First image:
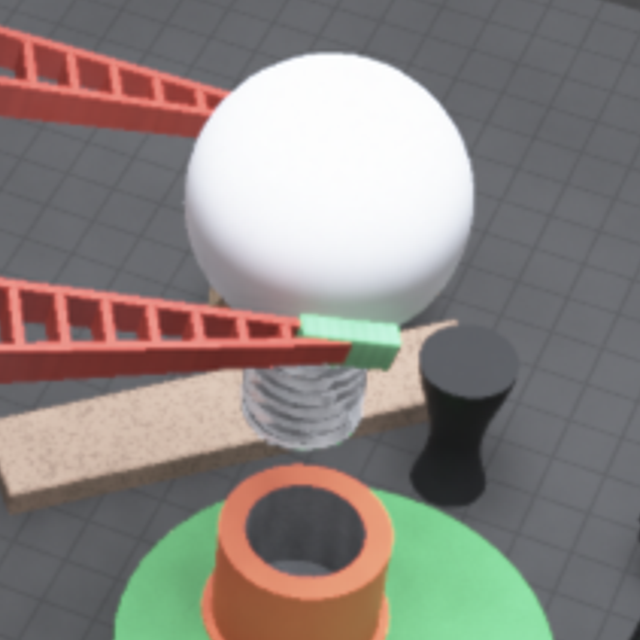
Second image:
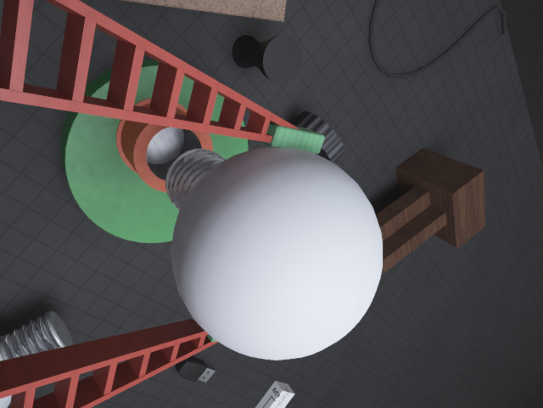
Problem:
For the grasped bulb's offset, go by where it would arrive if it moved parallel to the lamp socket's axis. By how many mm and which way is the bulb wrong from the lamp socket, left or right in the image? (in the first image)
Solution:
4 mm left
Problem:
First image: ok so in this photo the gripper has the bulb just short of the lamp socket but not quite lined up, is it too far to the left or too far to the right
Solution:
too far to the left
